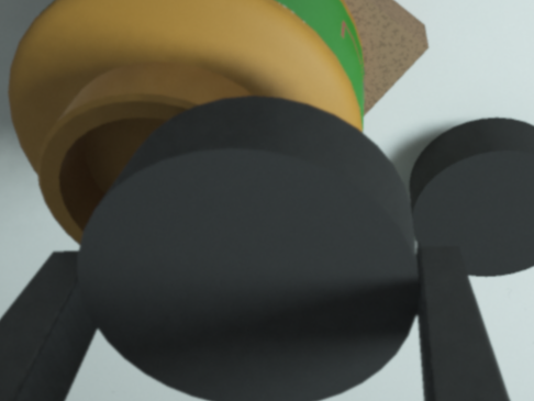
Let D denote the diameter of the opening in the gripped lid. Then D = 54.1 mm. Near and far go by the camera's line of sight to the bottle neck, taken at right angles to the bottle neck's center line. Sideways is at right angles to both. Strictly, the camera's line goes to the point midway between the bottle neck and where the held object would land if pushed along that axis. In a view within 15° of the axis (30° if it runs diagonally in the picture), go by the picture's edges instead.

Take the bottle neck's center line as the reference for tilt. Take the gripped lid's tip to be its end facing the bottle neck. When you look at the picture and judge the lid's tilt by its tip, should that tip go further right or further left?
The tip should go further left.

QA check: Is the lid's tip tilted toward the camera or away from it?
The tip is tilted 6° away from the camera.

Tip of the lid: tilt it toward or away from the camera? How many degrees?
Toward, 6°

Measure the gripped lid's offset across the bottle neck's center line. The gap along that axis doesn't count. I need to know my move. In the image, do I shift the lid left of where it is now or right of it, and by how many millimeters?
Left of it, 21.5 mm

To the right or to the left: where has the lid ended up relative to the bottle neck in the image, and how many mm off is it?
To the right, 21.5 mm
